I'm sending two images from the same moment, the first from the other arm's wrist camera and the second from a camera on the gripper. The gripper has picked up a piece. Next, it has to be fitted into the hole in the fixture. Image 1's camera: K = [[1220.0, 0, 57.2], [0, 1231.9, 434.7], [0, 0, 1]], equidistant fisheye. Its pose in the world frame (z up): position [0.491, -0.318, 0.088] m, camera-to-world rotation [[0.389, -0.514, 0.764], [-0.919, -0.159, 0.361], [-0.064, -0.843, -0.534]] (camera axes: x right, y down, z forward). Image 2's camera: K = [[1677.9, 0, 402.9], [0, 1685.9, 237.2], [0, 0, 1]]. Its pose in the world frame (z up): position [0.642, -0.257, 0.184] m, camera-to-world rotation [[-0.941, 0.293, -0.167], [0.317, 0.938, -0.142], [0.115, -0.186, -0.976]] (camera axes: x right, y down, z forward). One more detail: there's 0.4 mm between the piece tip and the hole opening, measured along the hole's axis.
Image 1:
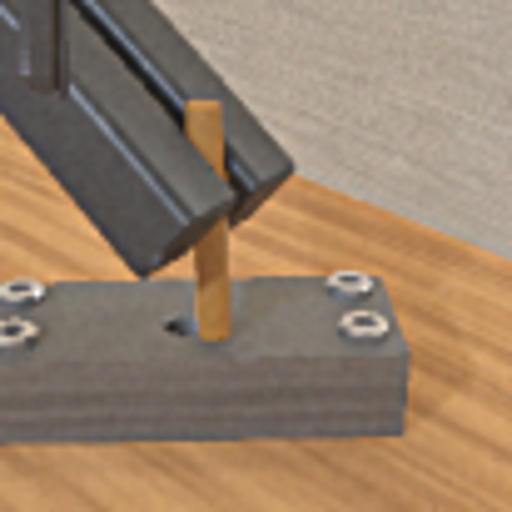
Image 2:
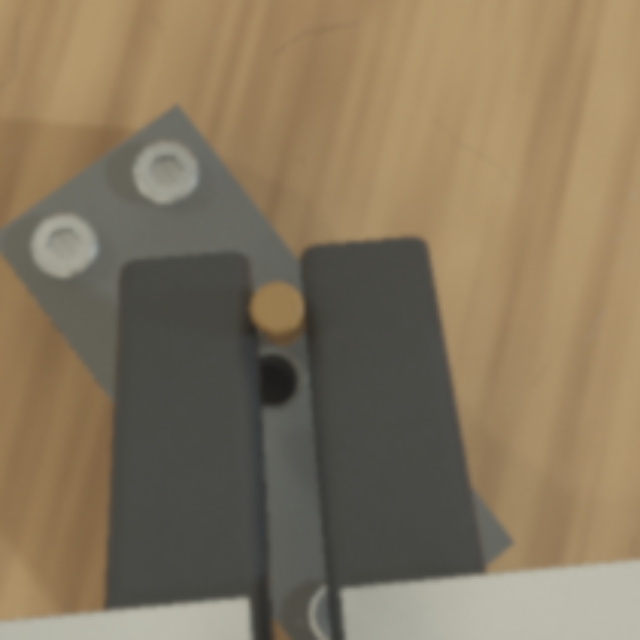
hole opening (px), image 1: (185, 323)
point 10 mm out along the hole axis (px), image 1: (184, 255)

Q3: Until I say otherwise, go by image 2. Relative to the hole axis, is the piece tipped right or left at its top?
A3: left

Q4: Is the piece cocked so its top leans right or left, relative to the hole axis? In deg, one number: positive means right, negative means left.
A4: -3

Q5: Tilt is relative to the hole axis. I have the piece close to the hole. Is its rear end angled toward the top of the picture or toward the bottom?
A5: Bottom

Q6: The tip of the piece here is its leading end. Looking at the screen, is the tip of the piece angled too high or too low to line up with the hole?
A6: Too high
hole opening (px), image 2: (271, 379)
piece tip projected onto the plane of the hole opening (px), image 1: (215, 338)
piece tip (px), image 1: (215, 336)
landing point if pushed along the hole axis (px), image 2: (282, 324)
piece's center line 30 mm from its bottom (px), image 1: (203, 108)
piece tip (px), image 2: (282, 324)
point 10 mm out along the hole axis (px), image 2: (275, 369)
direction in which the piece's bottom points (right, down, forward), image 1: [0.09, 0.89, 0.44]

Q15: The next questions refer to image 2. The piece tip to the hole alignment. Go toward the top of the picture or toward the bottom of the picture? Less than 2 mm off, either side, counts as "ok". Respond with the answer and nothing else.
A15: down

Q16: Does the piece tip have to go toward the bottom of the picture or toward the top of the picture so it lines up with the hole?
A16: down
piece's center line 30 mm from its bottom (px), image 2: (277, 308)
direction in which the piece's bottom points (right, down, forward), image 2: [-0.05, 0.09, 0.99]

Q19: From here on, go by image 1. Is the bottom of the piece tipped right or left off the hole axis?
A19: right

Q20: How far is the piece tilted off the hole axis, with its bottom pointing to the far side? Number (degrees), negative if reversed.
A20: -6
